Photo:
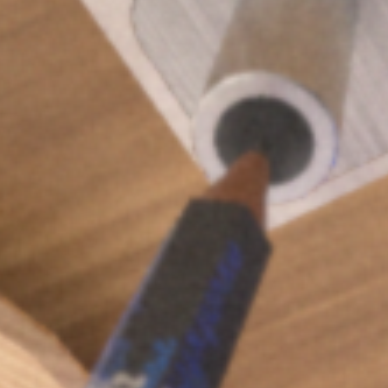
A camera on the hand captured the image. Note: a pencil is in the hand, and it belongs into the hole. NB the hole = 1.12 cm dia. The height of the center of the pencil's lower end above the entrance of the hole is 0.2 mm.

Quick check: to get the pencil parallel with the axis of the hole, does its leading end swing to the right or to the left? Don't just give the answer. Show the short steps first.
Leading end at (264, 143)
30 mm back along its center line: (195, 293)
If it were straight, that would be at (225, 293)
The difference has a component of 28.4 px to the left
At about 11.3 px/mm, that's 28.4 / 11.3 = 2.5 mm
Its rear end leans asin(2.5 / 30) = 5° that way, so its leading end points to the right
Answer: Left

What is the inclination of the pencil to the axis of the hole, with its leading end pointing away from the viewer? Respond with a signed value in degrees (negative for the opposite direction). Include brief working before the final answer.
If it were straight, the pencil would be seen about 27° from end-on
It's seen about 29° from end-on
Its rear end leans 29 - 27 = 2° away from the viewer, so its leading end points toward the viewer
Answer: -2

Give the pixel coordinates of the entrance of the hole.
(264, 142)

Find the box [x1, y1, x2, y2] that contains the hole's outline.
[213, 95, 315, 187]

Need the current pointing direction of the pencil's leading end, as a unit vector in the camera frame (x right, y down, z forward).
[0.11, -0.52, 0.85]

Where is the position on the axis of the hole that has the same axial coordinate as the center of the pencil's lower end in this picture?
(264, 142)

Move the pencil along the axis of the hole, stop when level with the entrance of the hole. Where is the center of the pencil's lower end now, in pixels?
(264, 142)
